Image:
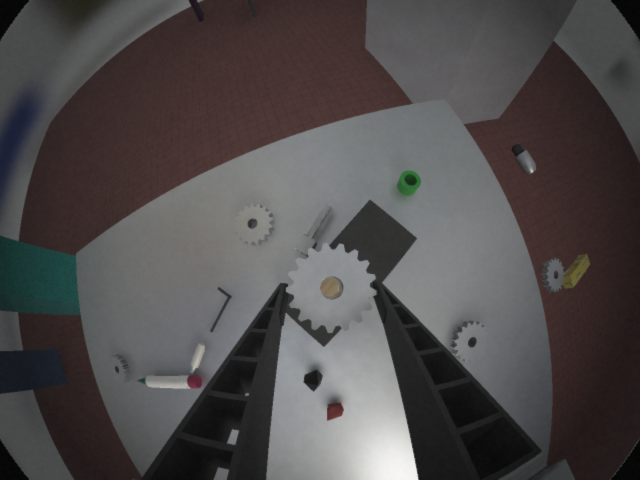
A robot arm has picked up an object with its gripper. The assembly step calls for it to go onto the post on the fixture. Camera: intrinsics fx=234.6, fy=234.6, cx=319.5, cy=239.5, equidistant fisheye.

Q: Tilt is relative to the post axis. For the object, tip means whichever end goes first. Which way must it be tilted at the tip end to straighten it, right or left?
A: right

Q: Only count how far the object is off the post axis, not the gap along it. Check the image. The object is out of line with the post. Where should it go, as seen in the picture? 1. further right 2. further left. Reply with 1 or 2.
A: 2

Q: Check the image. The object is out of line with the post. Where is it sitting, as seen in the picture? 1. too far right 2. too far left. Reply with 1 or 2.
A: 1
